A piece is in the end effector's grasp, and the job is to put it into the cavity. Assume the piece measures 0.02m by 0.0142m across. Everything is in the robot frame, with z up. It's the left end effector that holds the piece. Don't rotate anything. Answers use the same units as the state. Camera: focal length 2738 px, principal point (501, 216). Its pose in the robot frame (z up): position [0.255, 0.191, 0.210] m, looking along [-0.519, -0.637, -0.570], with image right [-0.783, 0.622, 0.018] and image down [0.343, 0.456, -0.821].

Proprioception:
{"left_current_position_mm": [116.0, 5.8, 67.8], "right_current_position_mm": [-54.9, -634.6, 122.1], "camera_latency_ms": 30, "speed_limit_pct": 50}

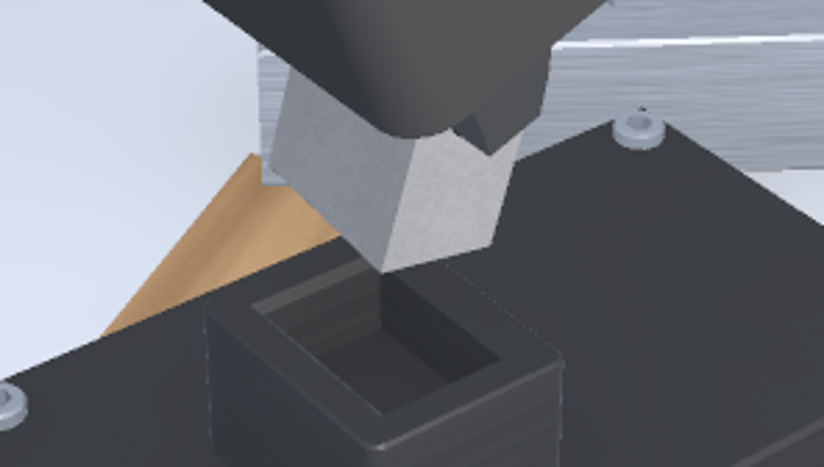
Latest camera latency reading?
30 ms

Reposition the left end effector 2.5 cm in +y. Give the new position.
[116.0, 30.8, 67.8]

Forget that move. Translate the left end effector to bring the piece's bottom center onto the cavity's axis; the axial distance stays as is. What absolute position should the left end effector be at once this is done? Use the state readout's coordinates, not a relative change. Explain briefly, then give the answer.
Now at [116.0, 5.8, 67.8]
Move by [4.0, 6.0, 0.0]
x: 116.0 + 4.0 = 120.0
y: 5.8 + 6.0 = 11.8
z: 67.8 + 0.0 = 67.8
Answer: [120.0, 11.8, 67.8]
